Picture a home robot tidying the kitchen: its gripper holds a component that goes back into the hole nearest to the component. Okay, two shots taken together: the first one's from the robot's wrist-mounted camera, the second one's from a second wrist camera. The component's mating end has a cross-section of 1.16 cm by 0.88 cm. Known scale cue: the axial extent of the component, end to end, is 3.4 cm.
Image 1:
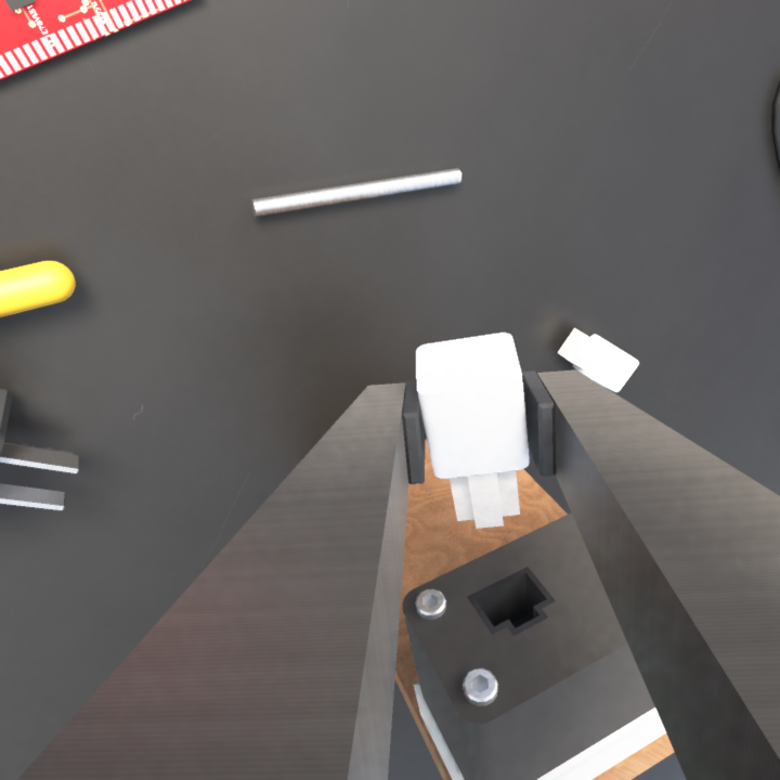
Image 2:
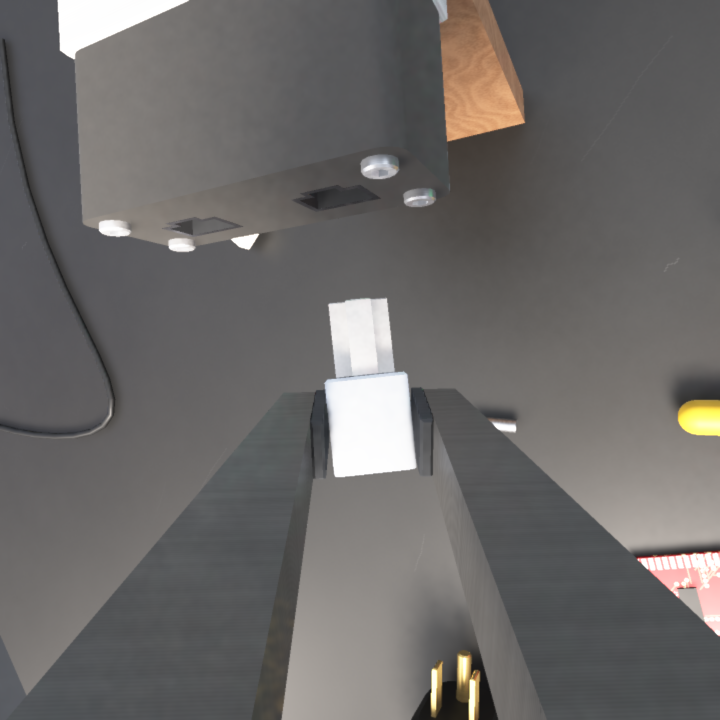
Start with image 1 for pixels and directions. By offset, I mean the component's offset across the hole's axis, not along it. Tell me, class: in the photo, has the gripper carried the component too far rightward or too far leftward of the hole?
It has carried it too far leftward.
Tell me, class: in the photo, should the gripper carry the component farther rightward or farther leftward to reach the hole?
It should carry it farther rightward.
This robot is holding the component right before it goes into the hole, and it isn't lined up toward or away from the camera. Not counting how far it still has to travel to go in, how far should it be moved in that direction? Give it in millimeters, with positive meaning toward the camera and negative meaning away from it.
+7.4 mm
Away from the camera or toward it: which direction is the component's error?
Away from the camera.
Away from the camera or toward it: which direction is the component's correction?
Toward the camera.
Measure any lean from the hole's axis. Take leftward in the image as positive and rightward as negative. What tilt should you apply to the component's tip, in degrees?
3°
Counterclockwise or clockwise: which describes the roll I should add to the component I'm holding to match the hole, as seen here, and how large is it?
Counterclockwise, 26°.
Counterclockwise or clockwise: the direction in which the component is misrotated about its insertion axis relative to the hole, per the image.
clockwise
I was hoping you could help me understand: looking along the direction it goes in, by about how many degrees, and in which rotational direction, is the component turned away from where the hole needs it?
26° clockwise
